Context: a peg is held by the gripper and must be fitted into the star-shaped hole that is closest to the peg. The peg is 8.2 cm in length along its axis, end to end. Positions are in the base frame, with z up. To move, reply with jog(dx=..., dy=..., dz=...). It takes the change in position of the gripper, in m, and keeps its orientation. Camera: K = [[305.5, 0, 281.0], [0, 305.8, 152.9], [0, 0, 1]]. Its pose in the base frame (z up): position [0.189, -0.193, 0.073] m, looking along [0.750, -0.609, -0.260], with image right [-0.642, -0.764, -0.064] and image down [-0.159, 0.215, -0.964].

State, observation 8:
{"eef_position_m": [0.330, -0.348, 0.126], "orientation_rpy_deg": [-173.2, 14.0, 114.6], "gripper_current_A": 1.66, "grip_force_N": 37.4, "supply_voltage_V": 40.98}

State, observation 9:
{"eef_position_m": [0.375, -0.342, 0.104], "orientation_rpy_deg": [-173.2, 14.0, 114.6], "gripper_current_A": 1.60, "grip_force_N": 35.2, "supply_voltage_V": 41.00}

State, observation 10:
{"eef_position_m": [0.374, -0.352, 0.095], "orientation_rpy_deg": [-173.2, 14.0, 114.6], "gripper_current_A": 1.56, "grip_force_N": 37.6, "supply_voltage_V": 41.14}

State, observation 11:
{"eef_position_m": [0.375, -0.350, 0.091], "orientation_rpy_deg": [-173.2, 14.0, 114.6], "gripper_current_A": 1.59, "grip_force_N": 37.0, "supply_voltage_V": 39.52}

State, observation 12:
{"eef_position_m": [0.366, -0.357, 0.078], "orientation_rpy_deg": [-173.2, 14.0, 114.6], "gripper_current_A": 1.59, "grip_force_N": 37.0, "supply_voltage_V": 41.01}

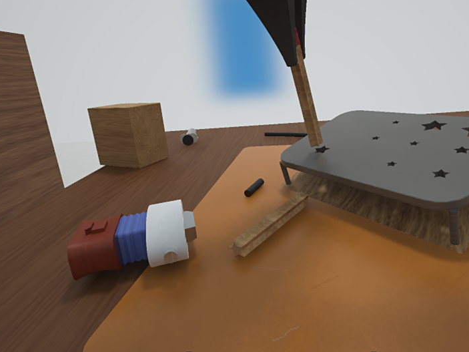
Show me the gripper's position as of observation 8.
[0.330, -0.348, 0.126]
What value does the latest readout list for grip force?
37.0 N
